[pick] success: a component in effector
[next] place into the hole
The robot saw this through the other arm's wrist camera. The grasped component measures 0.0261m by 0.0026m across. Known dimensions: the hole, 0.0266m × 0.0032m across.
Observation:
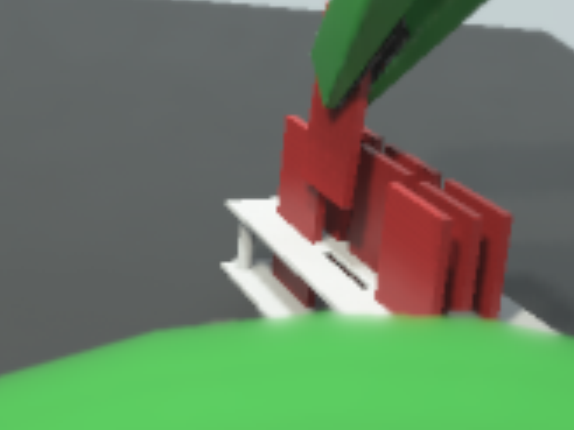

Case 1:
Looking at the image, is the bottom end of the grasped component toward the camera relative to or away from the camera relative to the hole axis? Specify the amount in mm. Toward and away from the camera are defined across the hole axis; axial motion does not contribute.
Can't tell exactly from this view: probably between 3 mm away and 14 mm away. I'd look again from closer, or from another side.

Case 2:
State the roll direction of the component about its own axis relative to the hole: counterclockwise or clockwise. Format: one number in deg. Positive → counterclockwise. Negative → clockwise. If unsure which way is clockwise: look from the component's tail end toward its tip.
0

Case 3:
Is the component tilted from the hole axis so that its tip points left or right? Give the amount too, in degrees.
2° left
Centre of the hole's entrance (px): [346, 267]
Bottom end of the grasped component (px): [324, 192]
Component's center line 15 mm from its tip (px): [332, 139]
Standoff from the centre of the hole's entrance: 18 mm
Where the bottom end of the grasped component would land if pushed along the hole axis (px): [318, 254]
